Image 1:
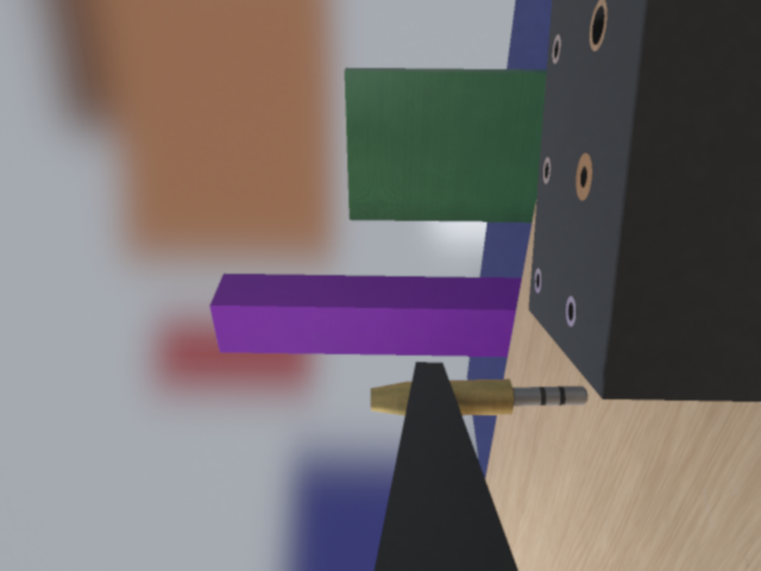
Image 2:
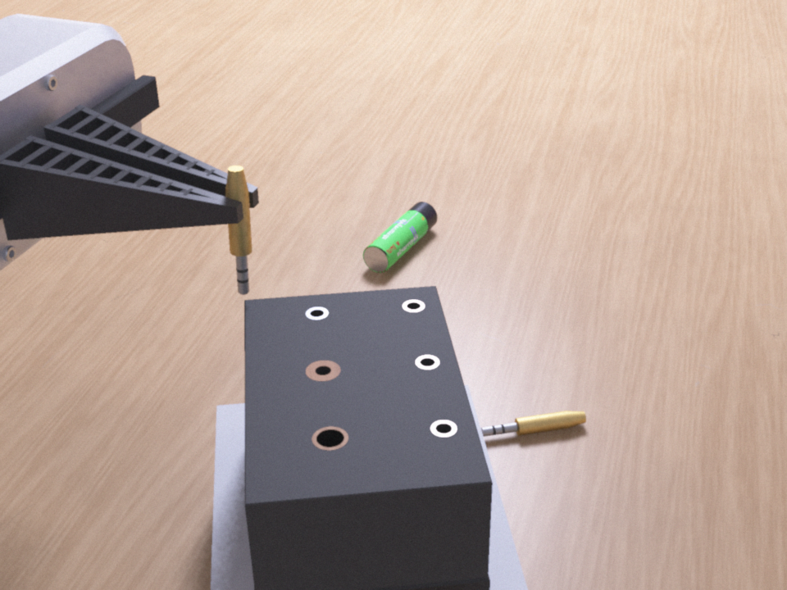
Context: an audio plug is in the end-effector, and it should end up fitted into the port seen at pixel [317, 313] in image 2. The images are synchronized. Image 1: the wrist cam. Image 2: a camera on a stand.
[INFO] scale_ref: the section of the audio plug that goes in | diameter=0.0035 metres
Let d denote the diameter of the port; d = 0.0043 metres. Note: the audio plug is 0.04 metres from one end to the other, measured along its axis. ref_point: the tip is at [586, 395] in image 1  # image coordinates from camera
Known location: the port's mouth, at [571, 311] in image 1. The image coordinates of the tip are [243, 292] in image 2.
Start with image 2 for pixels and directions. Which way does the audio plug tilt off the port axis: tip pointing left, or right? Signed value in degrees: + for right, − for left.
-1.8
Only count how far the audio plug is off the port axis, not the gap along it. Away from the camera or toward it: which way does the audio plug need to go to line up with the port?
toward
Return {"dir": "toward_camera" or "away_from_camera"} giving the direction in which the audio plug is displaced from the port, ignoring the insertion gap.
{"dir": "away_from_camera"}
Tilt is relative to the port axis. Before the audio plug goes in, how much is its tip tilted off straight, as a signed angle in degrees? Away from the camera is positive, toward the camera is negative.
-3.1°
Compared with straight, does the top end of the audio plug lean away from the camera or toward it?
away
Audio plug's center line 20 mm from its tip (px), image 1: [478, 397]
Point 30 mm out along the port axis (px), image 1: [434, 309]
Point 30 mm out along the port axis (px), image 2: [311, 224]
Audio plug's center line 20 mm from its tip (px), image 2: [239, 233]
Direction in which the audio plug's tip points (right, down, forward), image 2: [-0.01, 0.87, 0.49]
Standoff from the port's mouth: 2.8 mm
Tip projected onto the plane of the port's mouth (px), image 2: [244, 300]
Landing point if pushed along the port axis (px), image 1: [601, 395]
